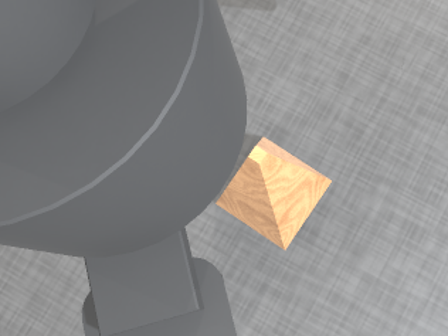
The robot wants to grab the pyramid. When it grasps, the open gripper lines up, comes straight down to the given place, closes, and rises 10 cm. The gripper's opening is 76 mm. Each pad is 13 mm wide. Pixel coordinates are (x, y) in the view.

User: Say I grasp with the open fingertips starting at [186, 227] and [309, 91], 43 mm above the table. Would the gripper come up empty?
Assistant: No.
